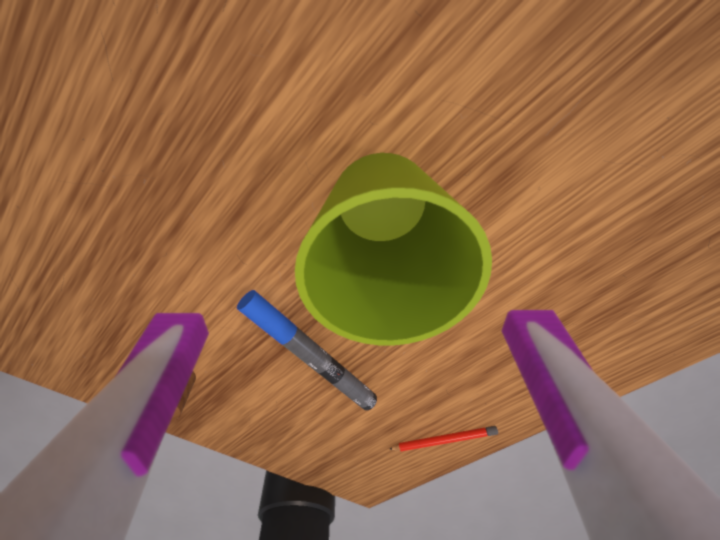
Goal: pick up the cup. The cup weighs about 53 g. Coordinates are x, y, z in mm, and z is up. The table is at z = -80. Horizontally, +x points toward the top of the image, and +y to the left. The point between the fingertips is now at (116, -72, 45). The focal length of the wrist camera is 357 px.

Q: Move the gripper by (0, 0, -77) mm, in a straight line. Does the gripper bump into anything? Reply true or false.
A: true

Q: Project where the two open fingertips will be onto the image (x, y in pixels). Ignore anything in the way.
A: (270, 186) and (439, 185)

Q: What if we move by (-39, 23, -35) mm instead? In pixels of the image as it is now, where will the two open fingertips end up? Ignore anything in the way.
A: (202, 331) and (386, 330)

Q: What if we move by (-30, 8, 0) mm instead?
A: (205, 402) and (449, 399)

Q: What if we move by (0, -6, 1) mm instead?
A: (233, 325) and (531, 322)

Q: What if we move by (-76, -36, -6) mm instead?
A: (363, 459) and (546, 457)
